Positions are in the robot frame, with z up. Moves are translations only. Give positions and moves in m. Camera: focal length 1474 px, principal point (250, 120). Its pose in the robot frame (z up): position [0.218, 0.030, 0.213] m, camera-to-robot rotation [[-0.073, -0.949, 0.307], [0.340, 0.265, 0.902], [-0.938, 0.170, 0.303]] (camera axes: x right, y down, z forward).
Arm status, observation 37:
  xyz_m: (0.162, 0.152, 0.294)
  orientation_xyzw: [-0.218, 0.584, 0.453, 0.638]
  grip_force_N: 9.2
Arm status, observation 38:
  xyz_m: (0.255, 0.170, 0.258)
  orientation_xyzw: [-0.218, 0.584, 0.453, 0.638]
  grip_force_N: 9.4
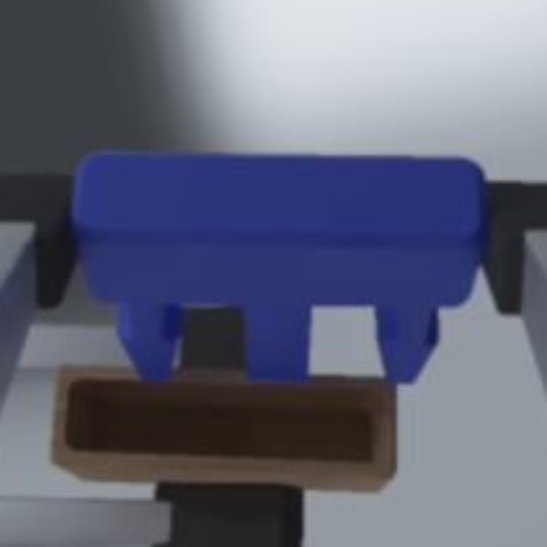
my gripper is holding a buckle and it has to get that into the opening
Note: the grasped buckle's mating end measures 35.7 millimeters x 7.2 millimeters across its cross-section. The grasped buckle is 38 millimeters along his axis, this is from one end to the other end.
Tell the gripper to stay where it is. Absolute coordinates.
(0.255, 0.170, 0.258)
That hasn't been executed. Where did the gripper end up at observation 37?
(0.162, 0.152, 0.294)
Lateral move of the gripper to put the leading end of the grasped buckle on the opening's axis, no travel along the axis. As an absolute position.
(0.248, 0.168, 0.264)
